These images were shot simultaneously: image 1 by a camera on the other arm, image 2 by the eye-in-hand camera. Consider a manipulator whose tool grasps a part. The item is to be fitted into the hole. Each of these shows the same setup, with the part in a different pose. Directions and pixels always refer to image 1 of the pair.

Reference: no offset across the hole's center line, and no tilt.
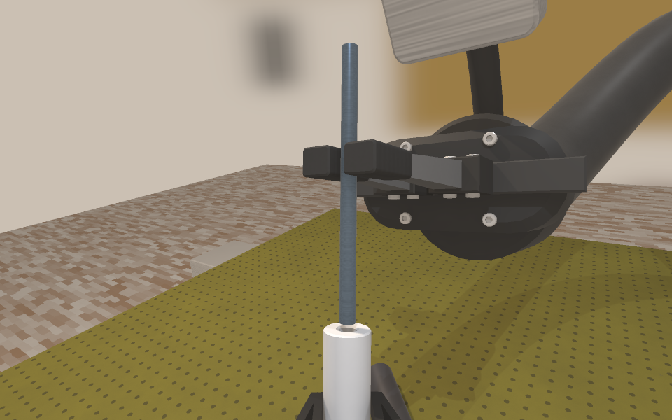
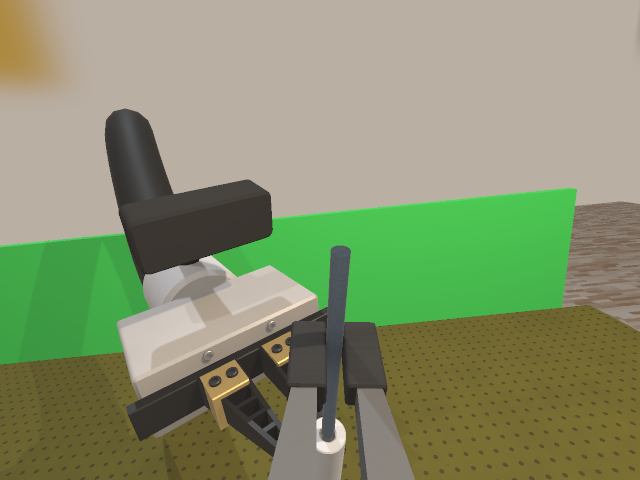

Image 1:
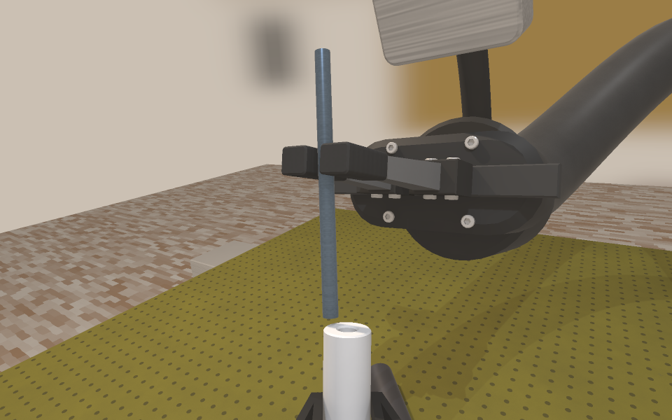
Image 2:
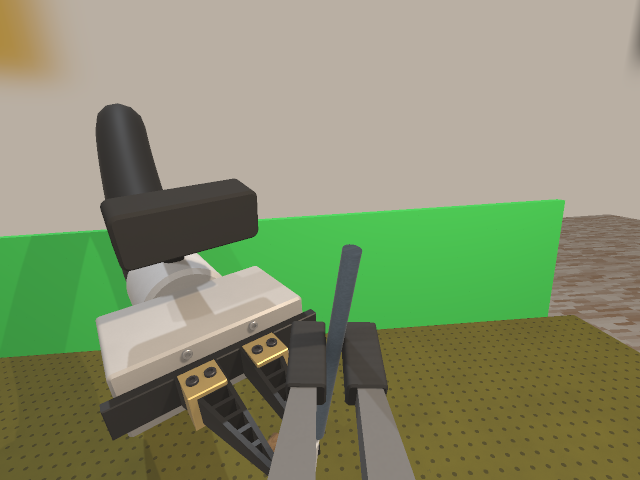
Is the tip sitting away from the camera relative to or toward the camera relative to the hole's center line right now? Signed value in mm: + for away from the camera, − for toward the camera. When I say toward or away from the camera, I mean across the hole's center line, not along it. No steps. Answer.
3.1
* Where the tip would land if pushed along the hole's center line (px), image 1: [330, 324]

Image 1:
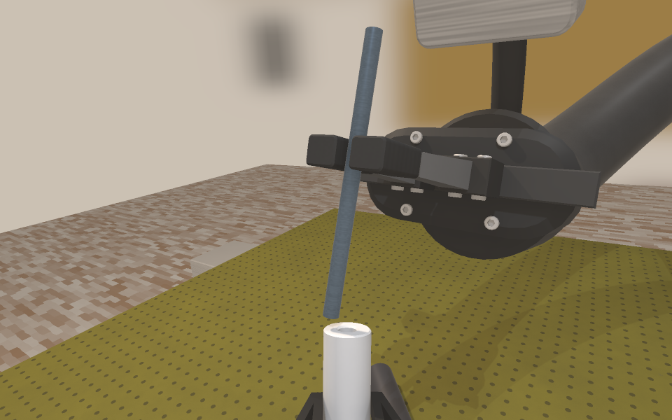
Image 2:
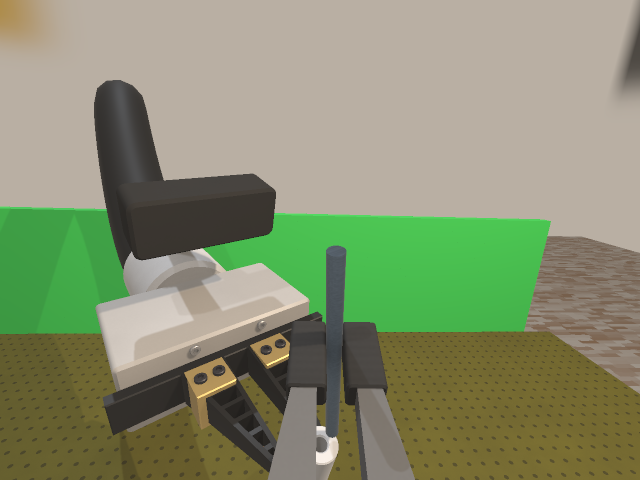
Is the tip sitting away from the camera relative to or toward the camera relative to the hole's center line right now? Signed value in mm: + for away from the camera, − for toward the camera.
-0.2
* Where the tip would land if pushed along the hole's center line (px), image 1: [330, 328]

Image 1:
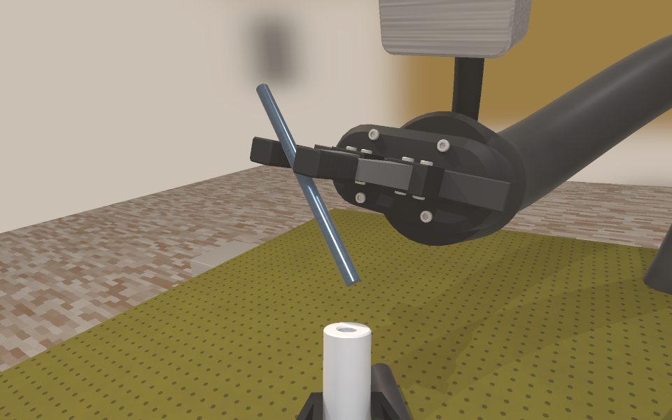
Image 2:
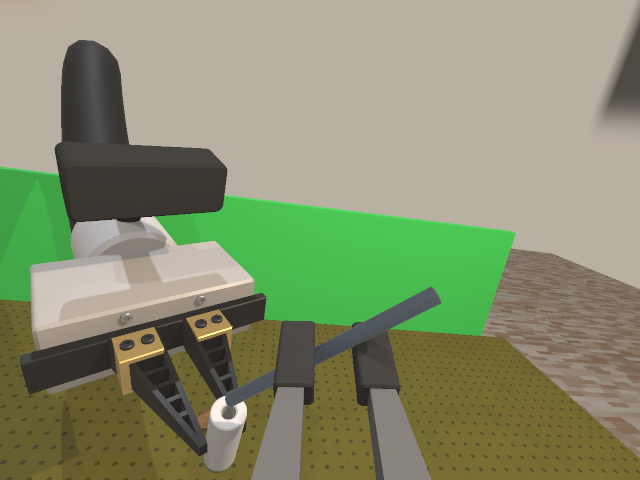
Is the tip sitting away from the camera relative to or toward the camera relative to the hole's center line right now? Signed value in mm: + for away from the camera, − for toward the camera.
1.8
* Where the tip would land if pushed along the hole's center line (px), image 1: [353, 326]

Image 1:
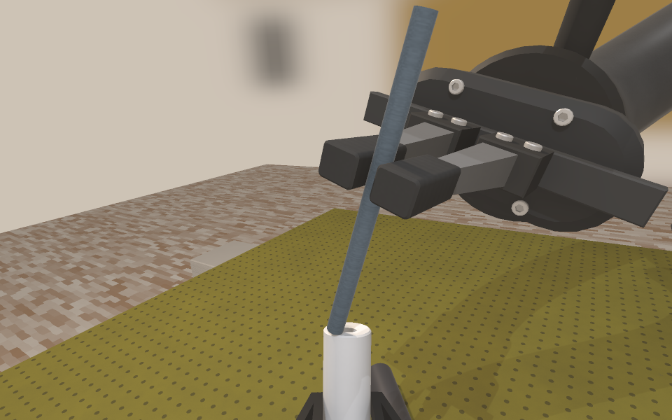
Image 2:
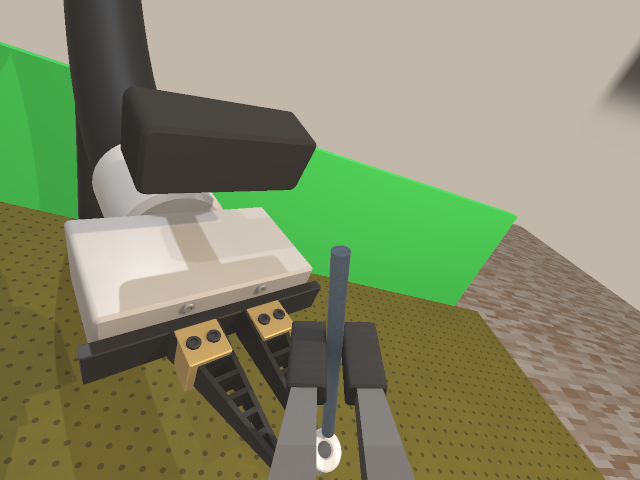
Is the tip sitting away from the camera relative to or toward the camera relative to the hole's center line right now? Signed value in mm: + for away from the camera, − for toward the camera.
-3.9
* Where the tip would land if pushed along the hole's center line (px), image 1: [335, 333]
